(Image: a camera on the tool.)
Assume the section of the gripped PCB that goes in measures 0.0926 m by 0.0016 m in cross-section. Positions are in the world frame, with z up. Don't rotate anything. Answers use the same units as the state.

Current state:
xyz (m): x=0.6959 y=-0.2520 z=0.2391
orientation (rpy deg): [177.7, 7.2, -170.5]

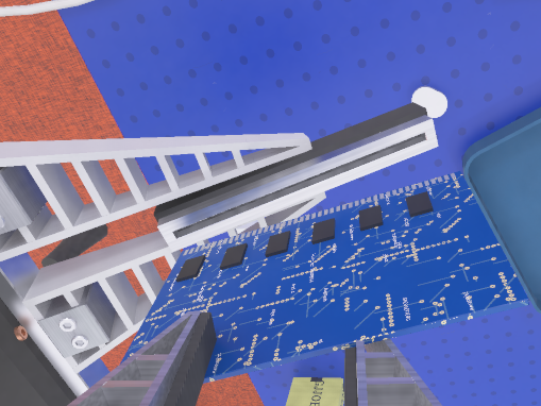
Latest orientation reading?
[177.7, 7.2, -170.5]

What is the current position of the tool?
x=0.6959 y=-0.2520 z=0.2391
